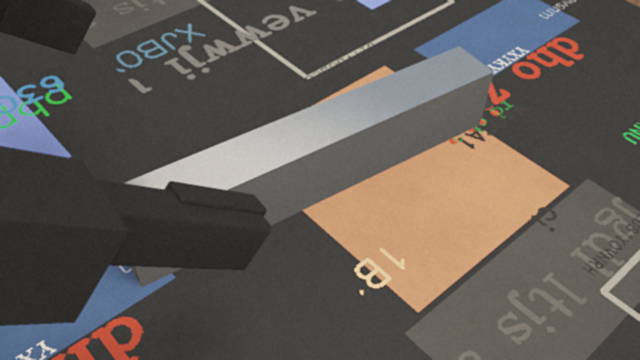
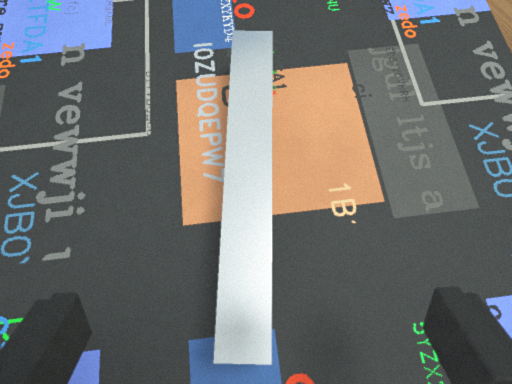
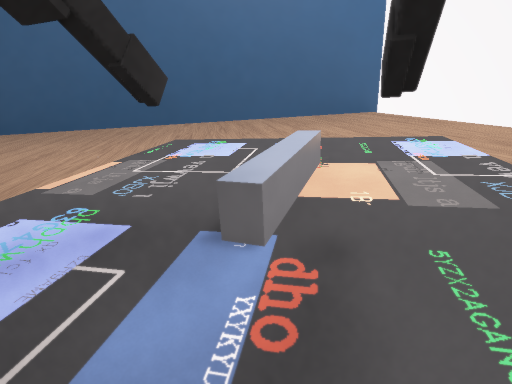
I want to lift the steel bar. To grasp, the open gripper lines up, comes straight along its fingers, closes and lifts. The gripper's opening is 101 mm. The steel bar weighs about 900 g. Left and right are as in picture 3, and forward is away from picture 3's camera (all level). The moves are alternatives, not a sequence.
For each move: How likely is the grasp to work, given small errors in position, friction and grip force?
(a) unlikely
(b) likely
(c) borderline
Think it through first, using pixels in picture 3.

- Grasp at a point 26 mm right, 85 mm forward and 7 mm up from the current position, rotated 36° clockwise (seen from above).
Open fingertips: (253, 80) and (353, 70)
Their height above the table: 77 mm
Way in: clear.
Between the pads: nothing. They close 54 mm to the side of it.
Answer: a

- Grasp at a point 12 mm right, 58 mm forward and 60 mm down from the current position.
Open fingertips: (214, 173) and (355, 180)
Their height above the table: 11 mm
Way in: clear.
The fingers overlap it by 40 mm from their tips.
Width at the pads: 23 mm
Once gripped, the pads press on it head-on.
Weight: about 900 g
Center of mass: (286, 168)
The pads can hold that.
Answer: b

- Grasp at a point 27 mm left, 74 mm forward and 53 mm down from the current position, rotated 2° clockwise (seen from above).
Open fingertips: (169, 162) and (290, 168)
Their height above the table: 17 mm
Way in: a finger hits the steel bar at (288, 159).
Answer: a

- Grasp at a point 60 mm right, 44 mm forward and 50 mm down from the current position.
Open fingertips: (278, 162) and (444, 168)
Their height above the table: 20 mm
Way in: a finger hits the steel bar at (258, 156).
Answer: a

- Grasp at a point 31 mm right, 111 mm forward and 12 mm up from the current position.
Open fingertips: (237, 75) and (364, 66)
Their height above the table: 82 mm
Way in: clear.
Between the pads: nothing. They close 60 mm to the side of it.
Answer: a
